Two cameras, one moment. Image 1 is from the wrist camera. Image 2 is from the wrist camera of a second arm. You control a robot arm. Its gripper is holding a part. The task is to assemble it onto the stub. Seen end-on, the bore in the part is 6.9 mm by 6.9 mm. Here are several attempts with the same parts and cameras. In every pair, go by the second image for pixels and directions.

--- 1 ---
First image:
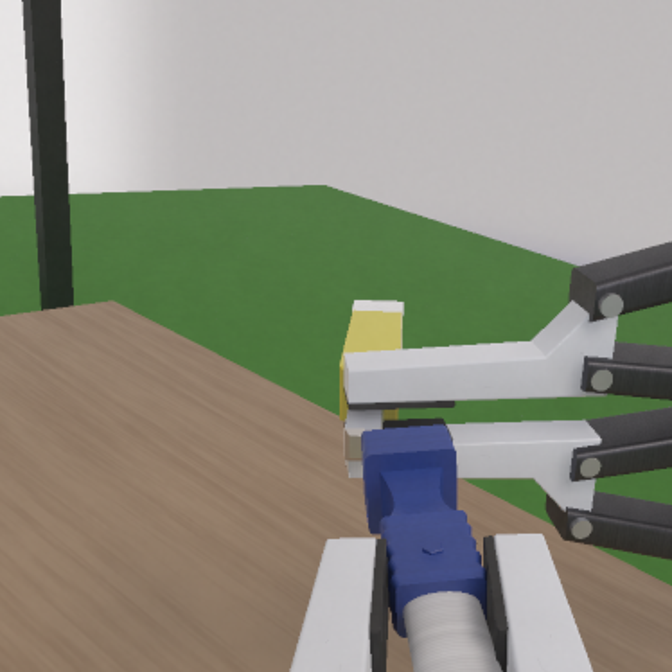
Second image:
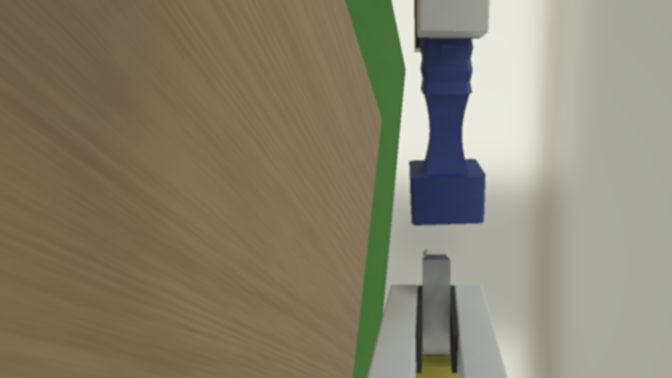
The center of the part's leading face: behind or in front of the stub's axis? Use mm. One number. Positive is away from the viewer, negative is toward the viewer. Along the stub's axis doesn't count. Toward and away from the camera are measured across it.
-8
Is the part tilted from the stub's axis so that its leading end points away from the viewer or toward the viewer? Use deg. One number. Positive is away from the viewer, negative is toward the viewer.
7
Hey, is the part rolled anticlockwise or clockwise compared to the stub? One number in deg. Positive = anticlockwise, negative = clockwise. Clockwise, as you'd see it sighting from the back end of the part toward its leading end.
3
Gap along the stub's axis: 11 mm

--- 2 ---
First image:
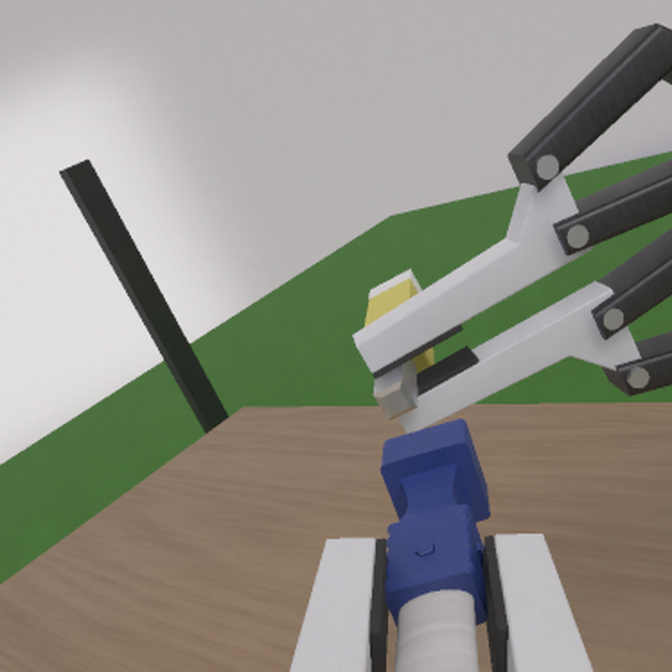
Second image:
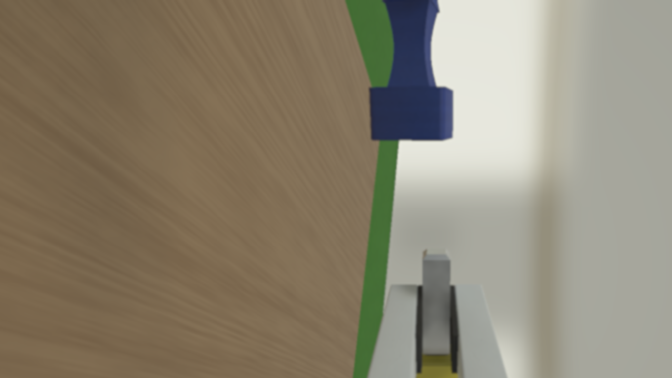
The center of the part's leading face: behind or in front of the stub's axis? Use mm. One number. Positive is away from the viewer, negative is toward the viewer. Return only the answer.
-6
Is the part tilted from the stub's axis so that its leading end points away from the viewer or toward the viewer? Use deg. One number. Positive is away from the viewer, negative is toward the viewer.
-1
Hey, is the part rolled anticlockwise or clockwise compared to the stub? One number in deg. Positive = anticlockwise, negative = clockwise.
-10
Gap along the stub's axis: 27 mm
